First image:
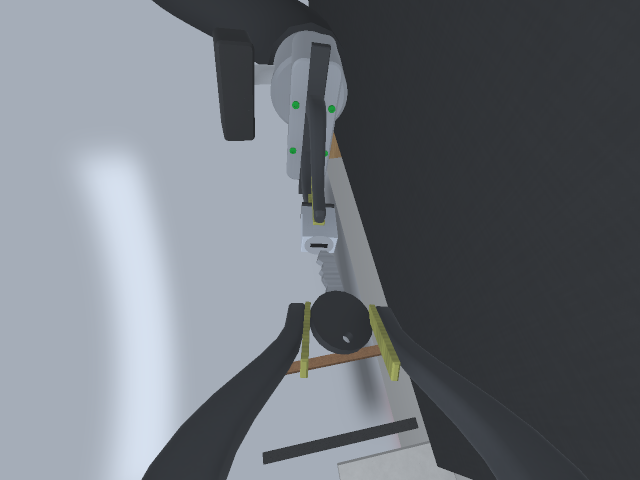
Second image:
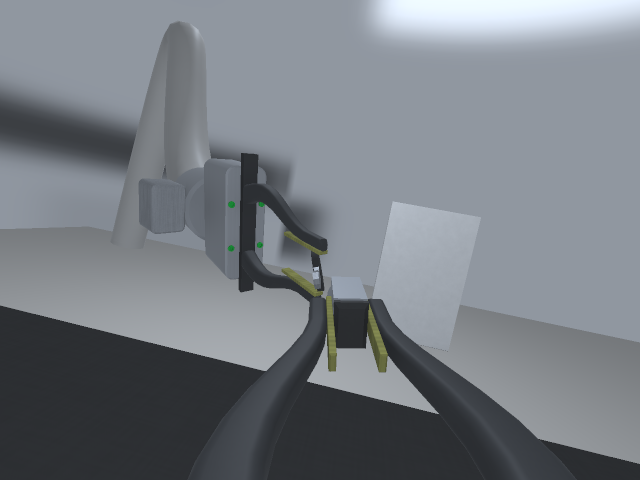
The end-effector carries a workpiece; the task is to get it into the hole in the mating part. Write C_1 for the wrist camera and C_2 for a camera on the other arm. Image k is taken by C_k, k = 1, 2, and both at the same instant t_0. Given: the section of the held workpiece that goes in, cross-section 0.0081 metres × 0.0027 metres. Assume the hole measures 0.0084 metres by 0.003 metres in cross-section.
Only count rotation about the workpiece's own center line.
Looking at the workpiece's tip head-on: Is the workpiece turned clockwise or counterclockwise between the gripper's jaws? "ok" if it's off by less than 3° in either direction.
Counterclockwise
